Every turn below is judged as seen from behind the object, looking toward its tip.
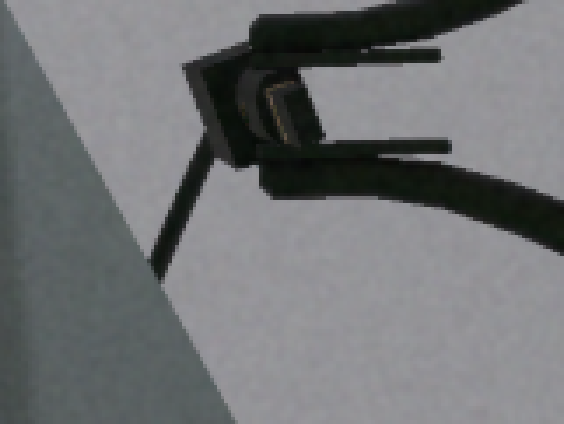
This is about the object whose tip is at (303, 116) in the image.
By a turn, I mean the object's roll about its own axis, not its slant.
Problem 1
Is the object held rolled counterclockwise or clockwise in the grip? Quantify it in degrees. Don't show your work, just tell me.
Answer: Clockwise, 17.6°
